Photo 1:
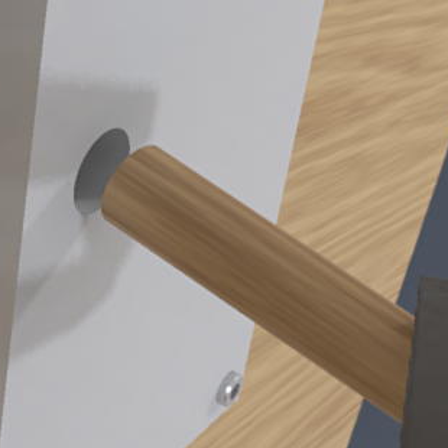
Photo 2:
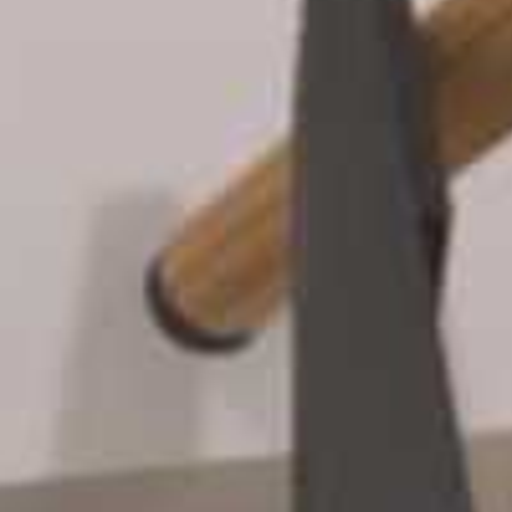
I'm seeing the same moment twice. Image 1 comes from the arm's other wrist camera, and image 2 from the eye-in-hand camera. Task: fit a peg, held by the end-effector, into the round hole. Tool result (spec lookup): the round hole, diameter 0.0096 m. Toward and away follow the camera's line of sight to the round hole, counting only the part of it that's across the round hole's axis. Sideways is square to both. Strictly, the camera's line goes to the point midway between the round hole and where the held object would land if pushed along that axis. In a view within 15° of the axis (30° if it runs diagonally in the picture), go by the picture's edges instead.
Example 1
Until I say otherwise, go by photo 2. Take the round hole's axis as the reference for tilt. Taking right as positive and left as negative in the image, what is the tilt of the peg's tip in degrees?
-9°
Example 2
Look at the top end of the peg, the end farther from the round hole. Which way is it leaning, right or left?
Right
